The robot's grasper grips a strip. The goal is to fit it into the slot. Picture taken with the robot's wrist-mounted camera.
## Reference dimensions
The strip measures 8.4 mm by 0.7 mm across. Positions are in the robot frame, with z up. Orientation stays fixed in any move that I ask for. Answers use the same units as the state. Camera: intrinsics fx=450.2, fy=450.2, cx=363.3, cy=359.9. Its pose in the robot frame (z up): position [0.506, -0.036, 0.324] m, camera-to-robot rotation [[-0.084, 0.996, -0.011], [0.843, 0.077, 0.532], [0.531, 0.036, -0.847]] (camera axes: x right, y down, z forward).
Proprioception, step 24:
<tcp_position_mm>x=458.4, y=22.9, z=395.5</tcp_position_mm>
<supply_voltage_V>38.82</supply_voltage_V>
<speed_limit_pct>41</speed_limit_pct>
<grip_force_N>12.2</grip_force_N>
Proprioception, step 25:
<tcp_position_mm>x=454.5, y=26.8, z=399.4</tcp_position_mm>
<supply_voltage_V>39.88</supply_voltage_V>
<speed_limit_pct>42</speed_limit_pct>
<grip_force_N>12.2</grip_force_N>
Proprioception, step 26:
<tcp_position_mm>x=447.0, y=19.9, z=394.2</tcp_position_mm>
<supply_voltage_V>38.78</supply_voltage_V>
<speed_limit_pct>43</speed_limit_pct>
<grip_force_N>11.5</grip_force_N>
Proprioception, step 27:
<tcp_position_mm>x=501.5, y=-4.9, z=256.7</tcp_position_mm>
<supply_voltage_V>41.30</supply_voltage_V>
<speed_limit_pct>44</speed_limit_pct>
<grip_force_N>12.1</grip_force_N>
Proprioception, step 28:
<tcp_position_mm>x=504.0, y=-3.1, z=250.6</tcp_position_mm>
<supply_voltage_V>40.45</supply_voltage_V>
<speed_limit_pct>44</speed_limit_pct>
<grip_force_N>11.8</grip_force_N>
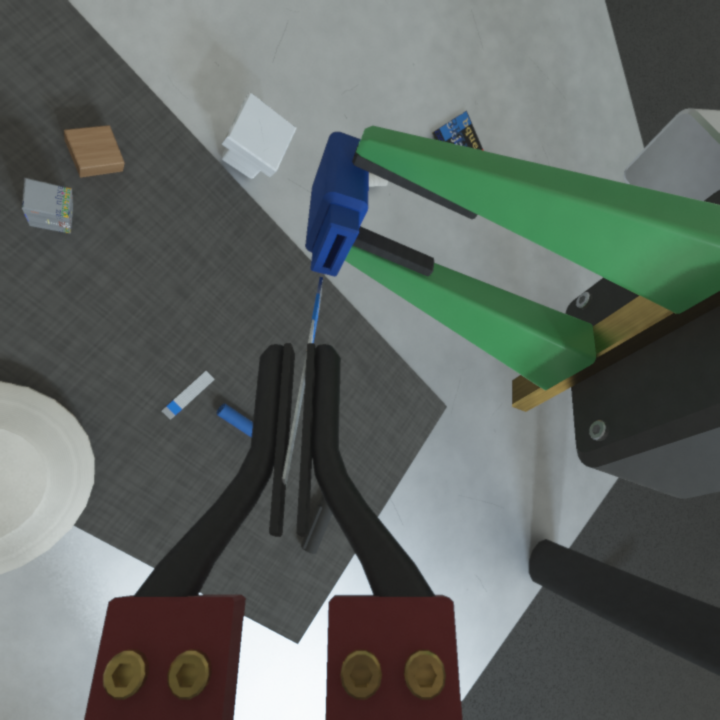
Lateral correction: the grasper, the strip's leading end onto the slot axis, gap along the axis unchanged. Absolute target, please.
x=498.8, y=-5.6, z=259.8

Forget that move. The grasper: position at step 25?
x=454.5, y=26.8, z=399.4
